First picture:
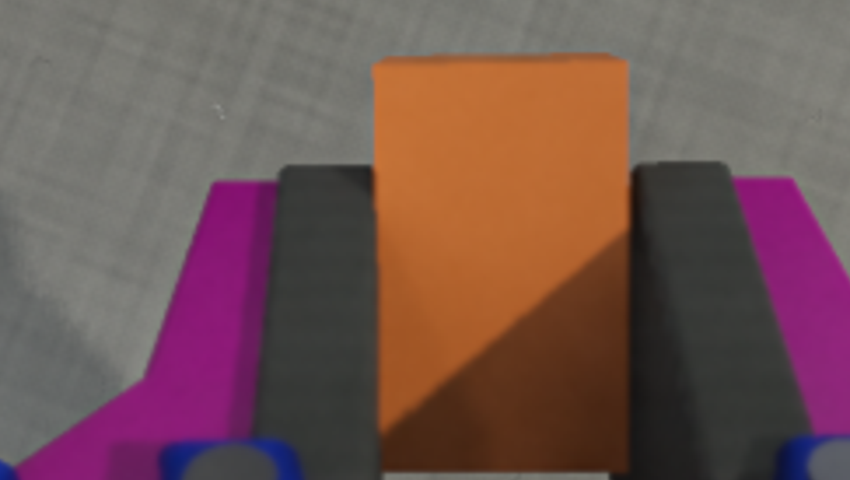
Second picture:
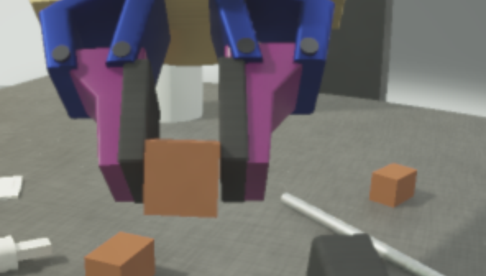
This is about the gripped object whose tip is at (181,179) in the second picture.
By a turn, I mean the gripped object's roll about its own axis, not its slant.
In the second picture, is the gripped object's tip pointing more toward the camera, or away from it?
toward
